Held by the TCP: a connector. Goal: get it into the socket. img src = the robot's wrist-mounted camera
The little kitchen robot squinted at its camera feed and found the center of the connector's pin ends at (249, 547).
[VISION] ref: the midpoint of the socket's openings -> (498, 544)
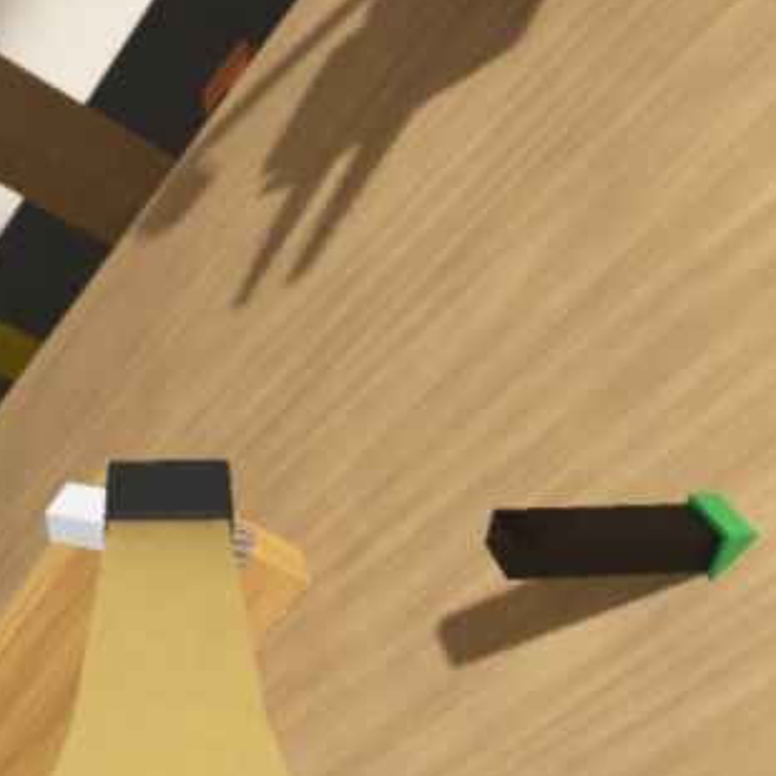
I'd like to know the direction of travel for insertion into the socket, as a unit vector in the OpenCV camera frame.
[0.98, -0.01, 0.18]
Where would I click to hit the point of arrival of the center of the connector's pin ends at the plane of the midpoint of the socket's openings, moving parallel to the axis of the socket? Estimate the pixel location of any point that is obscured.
(500, 538)
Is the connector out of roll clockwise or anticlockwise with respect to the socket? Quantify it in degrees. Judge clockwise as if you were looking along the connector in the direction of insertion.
Can't tell exactly from this view: somewhere between 11° clockwise and 20° anticlockwise. I'd look again from closer, or from another side.
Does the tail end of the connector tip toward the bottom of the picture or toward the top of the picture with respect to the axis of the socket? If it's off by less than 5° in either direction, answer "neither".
up
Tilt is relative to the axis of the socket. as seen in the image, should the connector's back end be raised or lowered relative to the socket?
it should be lowered.
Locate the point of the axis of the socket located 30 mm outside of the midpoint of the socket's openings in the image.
(329, 550)
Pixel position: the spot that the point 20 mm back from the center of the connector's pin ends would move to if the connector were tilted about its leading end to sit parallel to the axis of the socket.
(127, 551)
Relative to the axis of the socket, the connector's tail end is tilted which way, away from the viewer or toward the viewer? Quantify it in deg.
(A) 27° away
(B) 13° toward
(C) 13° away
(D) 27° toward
A
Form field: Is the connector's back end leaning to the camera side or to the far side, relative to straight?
The back end leans 27° to the far side.
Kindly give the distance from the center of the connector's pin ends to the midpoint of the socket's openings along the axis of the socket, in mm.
44
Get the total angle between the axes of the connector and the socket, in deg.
30
